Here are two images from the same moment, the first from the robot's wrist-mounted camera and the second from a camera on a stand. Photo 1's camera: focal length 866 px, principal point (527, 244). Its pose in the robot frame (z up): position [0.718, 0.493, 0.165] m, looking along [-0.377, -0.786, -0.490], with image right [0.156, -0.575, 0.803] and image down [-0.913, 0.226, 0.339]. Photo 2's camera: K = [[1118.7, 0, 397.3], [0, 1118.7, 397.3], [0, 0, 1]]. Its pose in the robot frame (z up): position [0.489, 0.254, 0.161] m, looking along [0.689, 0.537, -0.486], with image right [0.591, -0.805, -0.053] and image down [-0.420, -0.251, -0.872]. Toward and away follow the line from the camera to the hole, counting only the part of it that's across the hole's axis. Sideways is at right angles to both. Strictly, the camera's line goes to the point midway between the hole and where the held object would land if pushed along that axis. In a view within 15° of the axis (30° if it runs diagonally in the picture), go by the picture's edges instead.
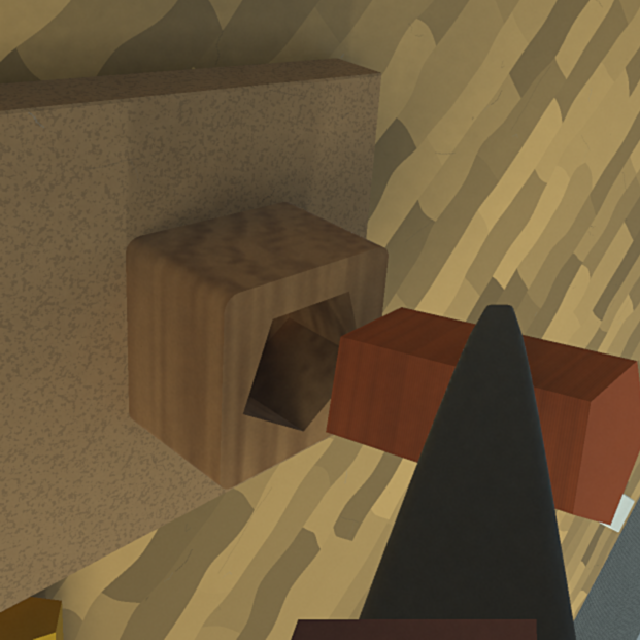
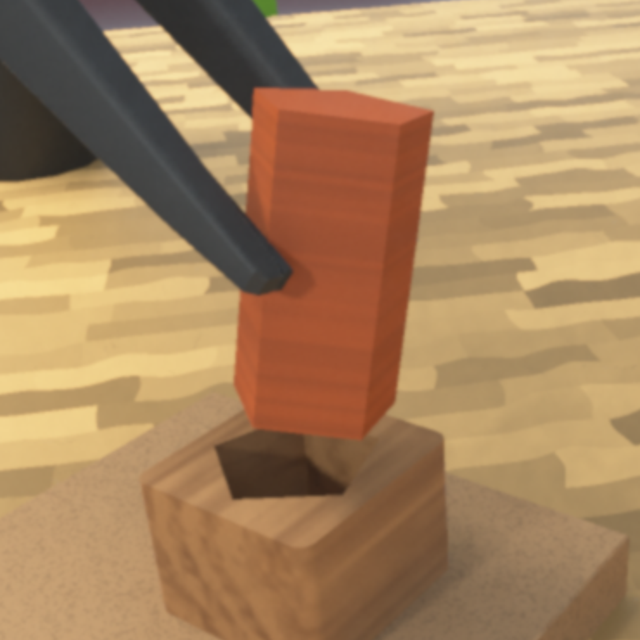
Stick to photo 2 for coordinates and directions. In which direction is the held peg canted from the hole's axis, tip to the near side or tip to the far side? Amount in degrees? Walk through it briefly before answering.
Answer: If it were straight, the held peg would be seen about 61° from end-on
It's seen about 66° from end-on
Its back end leans 66 - 61 = 5° to the far side, so its tip points to the near side
So: near side, 5°

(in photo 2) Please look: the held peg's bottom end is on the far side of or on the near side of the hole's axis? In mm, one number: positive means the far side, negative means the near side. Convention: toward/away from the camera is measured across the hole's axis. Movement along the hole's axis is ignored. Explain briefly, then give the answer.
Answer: Photo 2: tip at (312, 404), hole at (294, 456)
Photo 1: tip at (375, 379), hole at (308, 363)
Let g be the gap along the axis, d the offset away from photo 2's camera, and s the offset to the right in photo 2
s ≈ 4.5 mm
In photo 2 it looks 9.2 mm out along the axis: 0.85 g + 0.52 d - 0.01 s = 9.2
In photo 1 it looks 13.4 mm out along the axis: 0.78 g - 0.62 d + 0.05 s = 13.4
Solving: g = 13.5 mm, d = -4.3 mm
So: -4.3
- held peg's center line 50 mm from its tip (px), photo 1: (592, 441)
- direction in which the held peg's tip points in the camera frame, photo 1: [-0.86, -0.14, 0.49]
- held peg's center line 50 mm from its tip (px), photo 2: (340, 129)
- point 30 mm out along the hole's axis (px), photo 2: (277, 314)
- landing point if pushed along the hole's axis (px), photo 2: (319, 465)
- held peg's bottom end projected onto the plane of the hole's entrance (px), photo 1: (330, 353)
